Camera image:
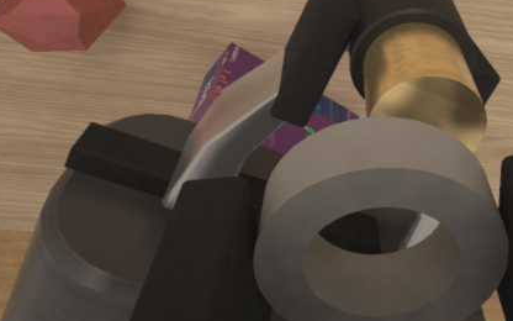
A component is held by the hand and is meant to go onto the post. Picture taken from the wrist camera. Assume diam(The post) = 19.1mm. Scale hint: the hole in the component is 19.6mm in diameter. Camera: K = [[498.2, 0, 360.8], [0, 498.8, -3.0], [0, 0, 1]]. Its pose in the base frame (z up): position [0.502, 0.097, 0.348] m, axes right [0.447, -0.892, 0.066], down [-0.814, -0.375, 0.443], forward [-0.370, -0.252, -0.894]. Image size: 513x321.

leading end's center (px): (377, 206)
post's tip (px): (427, 126)
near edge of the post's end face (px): (421, 77)
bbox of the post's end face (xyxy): [367, 76, 486, 172]
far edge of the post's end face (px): (432, 171)
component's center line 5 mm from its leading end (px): (379, 236)
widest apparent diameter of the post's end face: 120 px
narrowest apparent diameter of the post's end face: 95 px
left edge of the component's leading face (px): (266, 222)
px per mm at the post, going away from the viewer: 5.0
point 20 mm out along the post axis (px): (452, 233)
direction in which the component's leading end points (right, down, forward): [-0.04, -0.42, 0.91]
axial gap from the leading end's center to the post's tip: 12.0 mm
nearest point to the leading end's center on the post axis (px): (440, 184)

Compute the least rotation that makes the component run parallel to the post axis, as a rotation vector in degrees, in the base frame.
[0, 0, 0]

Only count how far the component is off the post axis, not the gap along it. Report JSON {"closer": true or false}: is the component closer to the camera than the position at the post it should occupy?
{"closer": false}

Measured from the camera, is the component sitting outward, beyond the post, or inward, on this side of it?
Outward

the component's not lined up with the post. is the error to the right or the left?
to the left

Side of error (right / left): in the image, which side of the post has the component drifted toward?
Left

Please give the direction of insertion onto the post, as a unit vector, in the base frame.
[-0.01, -0.04, -1.00]

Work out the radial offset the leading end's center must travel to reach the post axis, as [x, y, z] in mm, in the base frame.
[7.3, -6.1, 0.2]
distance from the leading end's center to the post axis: 9.5 mm
